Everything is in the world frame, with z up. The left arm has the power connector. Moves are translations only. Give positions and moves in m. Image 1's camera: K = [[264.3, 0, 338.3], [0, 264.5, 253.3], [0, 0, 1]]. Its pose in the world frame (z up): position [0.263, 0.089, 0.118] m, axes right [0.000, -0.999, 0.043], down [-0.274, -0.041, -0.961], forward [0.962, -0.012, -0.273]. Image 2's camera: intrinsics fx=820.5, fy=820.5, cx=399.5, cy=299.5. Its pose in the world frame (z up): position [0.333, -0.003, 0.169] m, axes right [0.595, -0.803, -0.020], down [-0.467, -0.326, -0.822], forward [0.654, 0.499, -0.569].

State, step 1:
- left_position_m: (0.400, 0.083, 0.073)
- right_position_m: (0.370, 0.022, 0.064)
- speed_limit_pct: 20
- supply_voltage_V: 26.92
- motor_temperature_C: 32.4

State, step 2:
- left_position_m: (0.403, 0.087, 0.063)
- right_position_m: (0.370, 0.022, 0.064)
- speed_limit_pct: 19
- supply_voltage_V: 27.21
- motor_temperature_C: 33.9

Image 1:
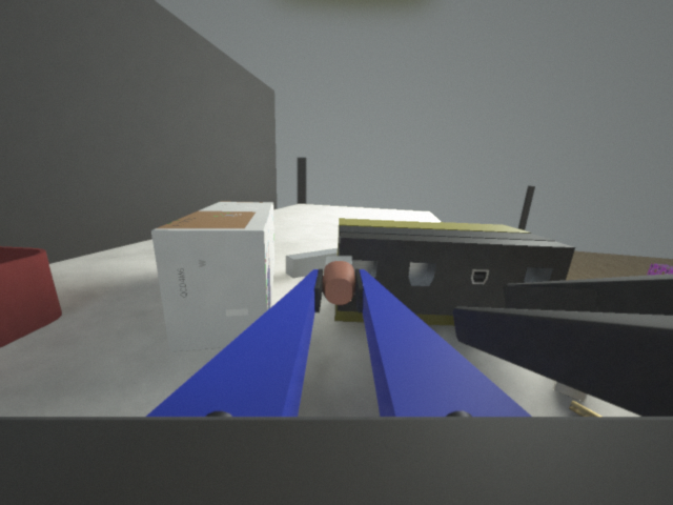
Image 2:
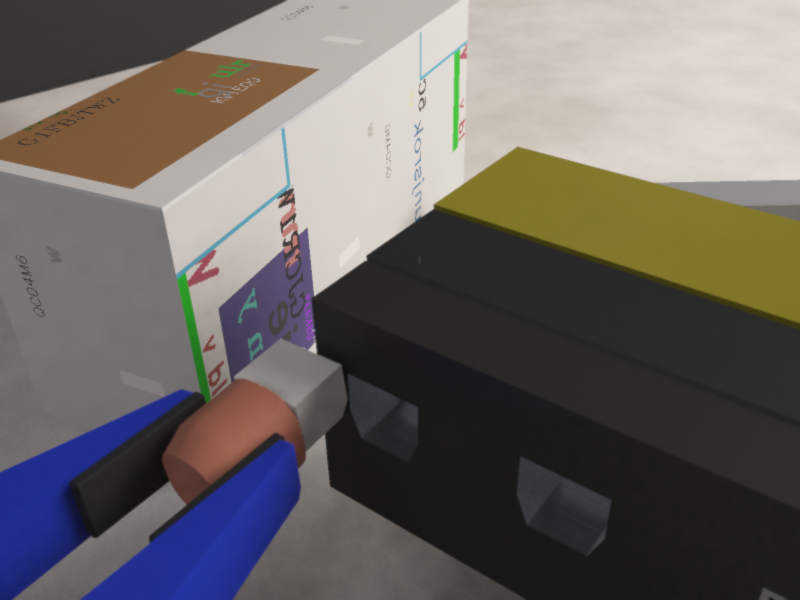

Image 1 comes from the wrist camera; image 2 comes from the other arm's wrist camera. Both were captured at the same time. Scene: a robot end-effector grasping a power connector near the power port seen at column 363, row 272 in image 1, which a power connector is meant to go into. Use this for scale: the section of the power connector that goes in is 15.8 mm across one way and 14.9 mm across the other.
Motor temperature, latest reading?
33.9 C
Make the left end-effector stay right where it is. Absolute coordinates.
(0.403, 0.087, 0.063)
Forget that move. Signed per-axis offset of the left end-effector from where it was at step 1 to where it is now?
(0.003, 0.004, -0.010)
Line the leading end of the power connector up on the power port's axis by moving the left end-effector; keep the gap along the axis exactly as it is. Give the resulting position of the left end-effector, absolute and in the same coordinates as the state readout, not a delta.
(0.403, 0.071, 0.060)
